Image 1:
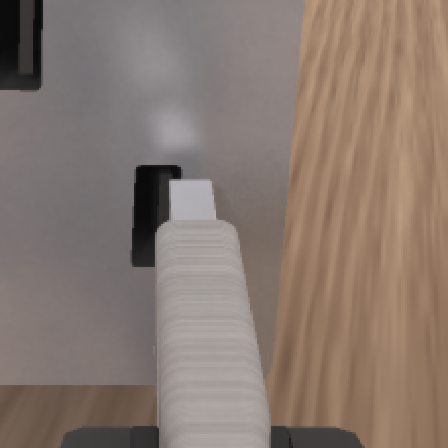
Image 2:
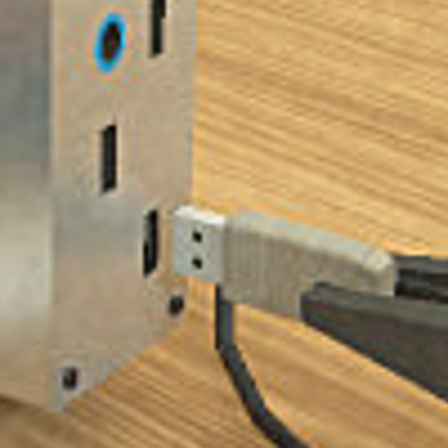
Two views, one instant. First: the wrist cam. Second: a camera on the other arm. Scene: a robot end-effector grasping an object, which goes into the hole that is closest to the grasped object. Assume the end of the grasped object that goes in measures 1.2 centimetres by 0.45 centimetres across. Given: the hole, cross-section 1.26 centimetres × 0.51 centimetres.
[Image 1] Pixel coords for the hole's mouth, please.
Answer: (156, 216)

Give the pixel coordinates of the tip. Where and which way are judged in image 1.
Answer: (189, 229)

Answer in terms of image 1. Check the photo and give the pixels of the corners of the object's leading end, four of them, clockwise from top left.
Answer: (168, 179), (211, 179), (209, 278), (167, 278)

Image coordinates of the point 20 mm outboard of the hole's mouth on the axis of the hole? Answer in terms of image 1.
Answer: (173, 325)

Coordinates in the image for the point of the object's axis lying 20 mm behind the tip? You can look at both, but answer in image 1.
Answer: (199, 344)

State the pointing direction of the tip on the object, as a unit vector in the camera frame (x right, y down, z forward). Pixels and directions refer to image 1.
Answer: [0.00, -0.28, 0.96]

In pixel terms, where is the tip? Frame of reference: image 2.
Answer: (177, 237)

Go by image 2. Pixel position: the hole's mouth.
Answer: (151, 242)

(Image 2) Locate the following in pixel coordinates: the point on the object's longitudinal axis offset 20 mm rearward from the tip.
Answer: (269, 264)

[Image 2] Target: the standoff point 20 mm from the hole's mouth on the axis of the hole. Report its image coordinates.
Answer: (245, 266)

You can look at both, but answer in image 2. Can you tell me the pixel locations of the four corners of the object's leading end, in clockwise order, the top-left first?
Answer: (171, 212), (184, 204), (184, 262), (171, 271)

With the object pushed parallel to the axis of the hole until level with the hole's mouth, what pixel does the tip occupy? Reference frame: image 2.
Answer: (160, 233)

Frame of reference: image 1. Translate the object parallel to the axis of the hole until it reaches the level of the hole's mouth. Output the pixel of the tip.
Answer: (185, 211)

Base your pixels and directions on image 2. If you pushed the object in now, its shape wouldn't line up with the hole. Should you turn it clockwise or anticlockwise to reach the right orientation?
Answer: Turn it clockwise.

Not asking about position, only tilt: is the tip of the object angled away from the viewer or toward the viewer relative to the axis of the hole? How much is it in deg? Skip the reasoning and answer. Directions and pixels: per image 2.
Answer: 3° away

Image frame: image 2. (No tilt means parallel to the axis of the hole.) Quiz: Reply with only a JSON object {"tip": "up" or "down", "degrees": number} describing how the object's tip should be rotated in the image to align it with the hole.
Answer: {"tip": "down", "degrees": 2}

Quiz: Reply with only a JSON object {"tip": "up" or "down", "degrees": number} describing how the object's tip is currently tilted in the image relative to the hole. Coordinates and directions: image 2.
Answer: {"tip": "up", "degrees": 2}

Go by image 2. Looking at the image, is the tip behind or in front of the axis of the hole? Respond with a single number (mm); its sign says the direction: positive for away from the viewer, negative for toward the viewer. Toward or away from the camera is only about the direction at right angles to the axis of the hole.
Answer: +2.6

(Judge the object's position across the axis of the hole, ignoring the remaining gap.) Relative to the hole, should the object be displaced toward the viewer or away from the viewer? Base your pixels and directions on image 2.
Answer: Toward the viewer

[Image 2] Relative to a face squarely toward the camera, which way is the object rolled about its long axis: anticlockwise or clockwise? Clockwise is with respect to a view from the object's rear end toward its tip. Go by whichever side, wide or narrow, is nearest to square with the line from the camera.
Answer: Anticlockwise
